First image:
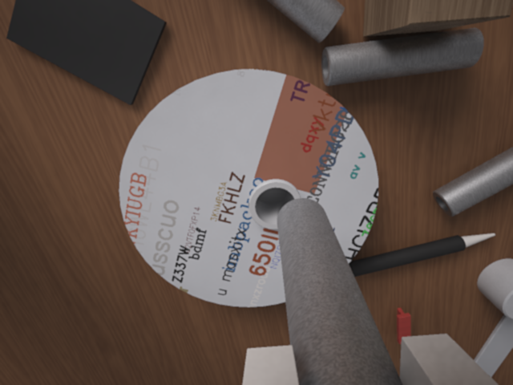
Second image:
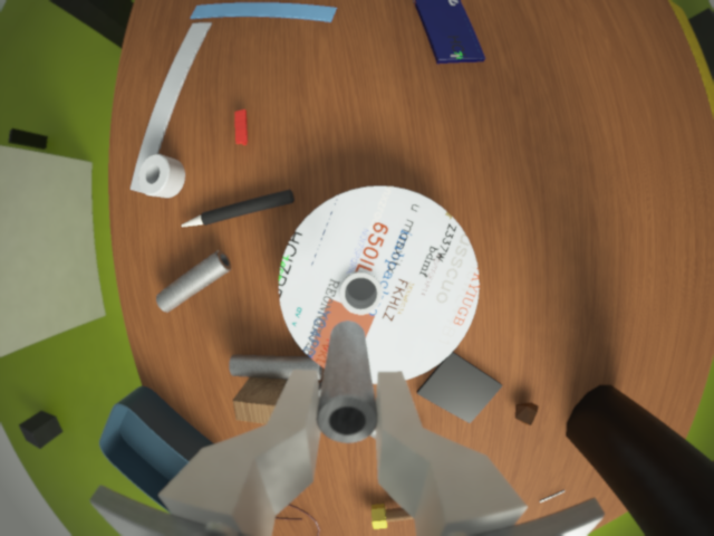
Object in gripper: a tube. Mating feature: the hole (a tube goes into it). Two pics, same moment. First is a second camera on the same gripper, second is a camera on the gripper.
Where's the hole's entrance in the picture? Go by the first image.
(275, 206)

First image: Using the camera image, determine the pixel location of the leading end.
(301, 220)

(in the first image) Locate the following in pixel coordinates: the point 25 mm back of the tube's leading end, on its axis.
(312, 262)

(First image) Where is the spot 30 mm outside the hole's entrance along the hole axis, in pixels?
(282, 237)

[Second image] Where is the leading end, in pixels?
(347, 337)

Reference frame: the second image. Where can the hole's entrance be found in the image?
(360, 293)

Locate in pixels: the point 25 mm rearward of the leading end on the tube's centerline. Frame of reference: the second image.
(347, 357)

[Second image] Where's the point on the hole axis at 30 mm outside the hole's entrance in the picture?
(360, 305)

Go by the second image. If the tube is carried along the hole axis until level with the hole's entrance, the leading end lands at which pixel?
(350, 314)

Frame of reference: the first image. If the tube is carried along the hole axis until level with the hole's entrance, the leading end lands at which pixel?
(286, 179)

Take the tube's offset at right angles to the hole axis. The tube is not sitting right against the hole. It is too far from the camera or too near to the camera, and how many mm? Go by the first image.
Too near to the camera, by 12.3 mm.

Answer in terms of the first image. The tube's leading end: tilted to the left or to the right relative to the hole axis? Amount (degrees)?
2.5 deg right

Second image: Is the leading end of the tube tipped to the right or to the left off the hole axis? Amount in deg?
2.5 deg left

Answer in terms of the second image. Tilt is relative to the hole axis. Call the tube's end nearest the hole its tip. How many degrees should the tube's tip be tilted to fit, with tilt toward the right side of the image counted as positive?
2.5°

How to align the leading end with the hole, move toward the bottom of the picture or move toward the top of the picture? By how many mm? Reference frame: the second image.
13.9 mm up

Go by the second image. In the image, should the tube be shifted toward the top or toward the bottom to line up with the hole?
Toward the top
